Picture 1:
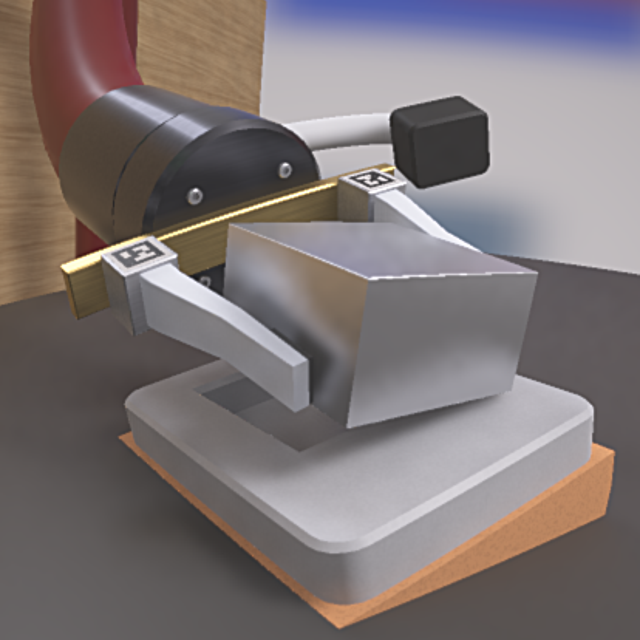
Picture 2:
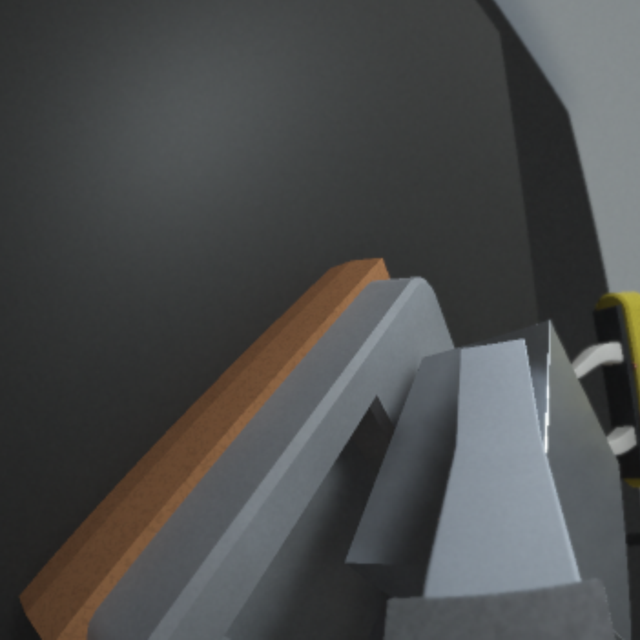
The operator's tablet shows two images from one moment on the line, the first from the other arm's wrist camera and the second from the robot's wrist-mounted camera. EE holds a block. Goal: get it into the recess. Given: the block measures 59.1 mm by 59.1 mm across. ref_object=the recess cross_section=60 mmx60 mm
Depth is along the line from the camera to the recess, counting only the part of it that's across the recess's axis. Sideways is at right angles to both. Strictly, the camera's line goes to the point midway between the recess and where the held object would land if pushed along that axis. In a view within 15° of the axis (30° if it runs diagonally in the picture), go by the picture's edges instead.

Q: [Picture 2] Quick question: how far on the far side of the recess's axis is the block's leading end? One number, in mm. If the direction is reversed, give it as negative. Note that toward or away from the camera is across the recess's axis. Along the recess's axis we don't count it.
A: 11
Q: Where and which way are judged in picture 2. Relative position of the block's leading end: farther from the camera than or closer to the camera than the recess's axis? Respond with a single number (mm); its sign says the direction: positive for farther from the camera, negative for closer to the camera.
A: 11
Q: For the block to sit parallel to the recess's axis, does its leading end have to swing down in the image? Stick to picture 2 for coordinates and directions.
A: No
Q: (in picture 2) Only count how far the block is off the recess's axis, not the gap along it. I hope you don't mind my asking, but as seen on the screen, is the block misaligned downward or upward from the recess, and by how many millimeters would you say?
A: Upward, 20 mm
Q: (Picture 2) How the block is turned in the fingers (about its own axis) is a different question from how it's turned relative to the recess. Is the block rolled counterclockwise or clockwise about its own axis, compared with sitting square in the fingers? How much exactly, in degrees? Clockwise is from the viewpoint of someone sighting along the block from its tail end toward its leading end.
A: 1° clockwise
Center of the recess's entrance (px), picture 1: (326, 381)
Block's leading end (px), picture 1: (364, 366)
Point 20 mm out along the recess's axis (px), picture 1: (318, 320)
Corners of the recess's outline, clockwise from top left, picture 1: (199, 388), (344, 336), (463, 375), (301, 446)
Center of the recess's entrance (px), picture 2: (375, 580)
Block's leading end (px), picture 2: (454, 516)
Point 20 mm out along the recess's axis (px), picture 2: (457, 599)
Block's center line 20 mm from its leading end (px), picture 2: (532, 505)
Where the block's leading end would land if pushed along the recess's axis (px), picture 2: (412, 510)
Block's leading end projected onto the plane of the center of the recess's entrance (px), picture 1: (368, 403)
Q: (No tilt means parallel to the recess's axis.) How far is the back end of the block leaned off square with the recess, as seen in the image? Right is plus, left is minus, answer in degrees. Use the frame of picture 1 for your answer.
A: 13°
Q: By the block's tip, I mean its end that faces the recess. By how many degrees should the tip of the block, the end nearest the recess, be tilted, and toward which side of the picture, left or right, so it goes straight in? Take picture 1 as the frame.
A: 13° to the right
